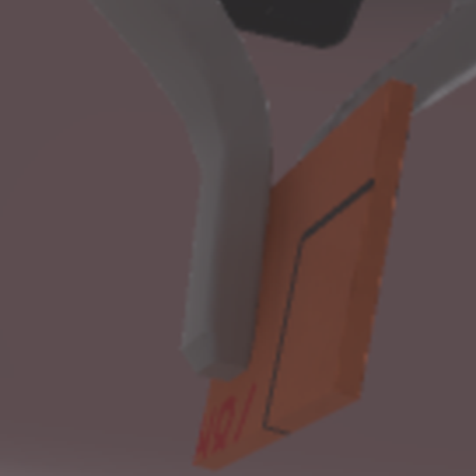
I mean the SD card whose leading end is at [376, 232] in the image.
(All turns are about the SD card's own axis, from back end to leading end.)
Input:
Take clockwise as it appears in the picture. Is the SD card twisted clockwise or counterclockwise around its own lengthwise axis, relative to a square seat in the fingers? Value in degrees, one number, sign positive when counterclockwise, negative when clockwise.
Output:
-6
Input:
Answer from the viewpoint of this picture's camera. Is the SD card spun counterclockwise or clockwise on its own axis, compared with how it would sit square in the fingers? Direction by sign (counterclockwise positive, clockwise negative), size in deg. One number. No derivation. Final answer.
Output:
-6
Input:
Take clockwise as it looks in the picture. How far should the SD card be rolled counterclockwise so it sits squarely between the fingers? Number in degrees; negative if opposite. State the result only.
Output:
6
